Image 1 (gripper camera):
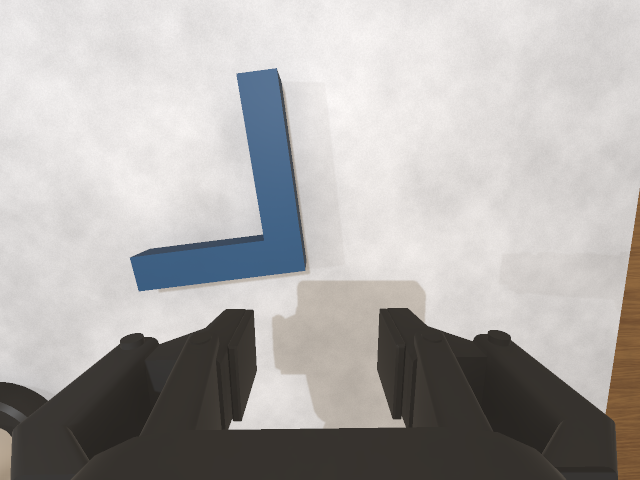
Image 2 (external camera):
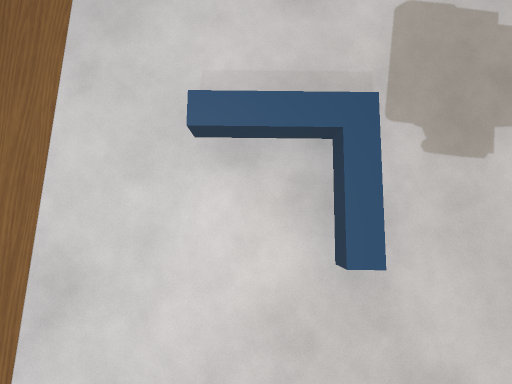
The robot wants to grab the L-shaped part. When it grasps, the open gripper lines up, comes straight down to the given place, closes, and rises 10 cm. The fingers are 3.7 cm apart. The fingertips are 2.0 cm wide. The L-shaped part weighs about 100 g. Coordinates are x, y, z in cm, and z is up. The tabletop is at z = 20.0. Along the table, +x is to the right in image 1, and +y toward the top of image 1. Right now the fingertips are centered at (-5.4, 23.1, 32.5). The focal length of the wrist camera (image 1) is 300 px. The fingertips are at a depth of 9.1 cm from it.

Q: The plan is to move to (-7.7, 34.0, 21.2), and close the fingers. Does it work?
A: No.

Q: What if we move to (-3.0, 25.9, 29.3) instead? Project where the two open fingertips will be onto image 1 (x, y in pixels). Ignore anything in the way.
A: (328, 231) and (423, 231)

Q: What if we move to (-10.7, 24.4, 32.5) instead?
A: (70, 301) and (197, 300)

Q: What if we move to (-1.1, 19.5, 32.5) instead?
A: (390, 438) and (501, 437)

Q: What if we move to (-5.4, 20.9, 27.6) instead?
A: (278, 327) and (355, 326)

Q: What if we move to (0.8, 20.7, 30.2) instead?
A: (425, 362) and (517, 361)

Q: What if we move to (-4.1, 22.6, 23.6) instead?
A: (306, 268) and (368, 268)

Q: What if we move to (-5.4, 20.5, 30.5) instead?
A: (268, 374) and (364, 373)
